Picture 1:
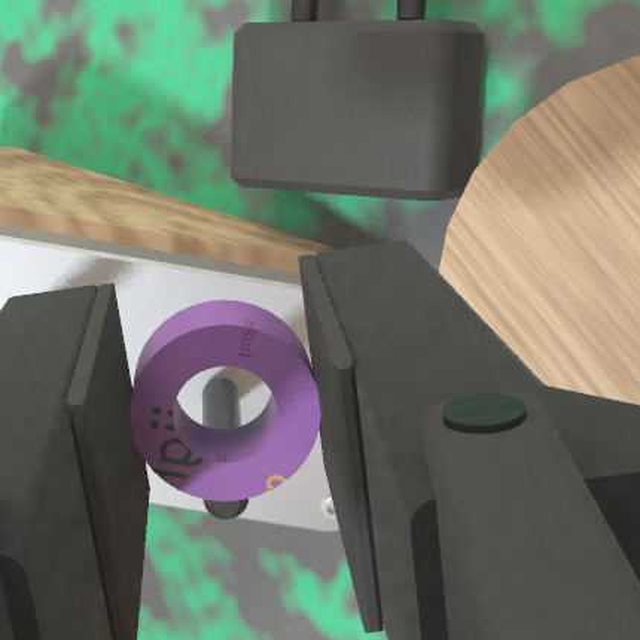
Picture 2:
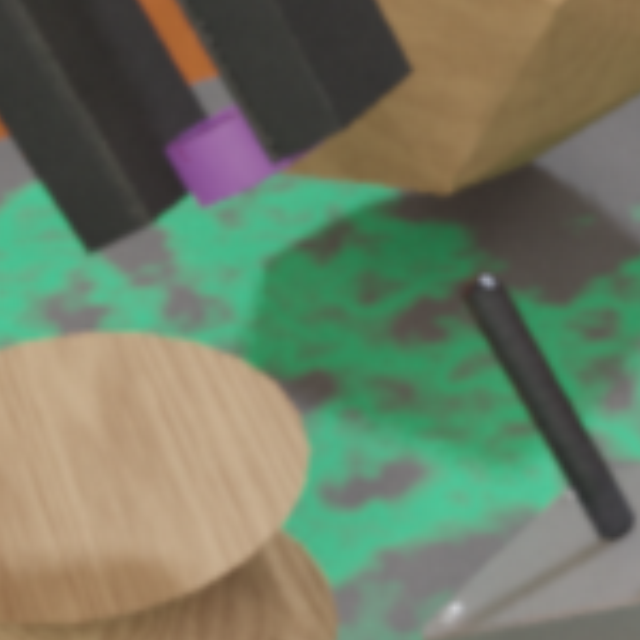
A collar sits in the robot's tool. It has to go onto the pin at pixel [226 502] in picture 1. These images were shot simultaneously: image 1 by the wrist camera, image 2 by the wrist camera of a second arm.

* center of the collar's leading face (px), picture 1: (223, 384)
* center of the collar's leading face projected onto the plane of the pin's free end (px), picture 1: (218, 303)
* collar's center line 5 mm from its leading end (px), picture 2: (244, 136)
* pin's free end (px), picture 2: (475, 278)
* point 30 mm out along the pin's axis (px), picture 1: (232, 624)
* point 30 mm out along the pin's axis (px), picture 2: (365, 86)
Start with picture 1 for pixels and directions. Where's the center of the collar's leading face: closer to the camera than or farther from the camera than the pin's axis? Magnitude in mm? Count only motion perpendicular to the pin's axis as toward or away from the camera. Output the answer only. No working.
closer, 27.9 mm
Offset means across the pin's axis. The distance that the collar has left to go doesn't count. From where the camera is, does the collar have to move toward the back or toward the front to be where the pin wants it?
back
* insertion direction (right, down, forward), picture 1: [0.03, -0.33, 0.94]
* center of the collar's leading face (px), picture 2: (265, 171)
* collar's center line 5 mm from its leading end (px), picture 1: (224, 402)
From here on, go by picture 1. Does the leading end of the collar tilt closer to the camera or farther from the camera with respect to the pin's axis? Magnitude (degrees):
0°
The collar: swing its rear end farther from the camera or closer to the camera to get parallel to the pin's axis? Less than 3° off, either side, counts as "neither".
neither
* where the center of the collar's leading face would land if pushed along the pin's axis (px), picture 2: (381, 370)
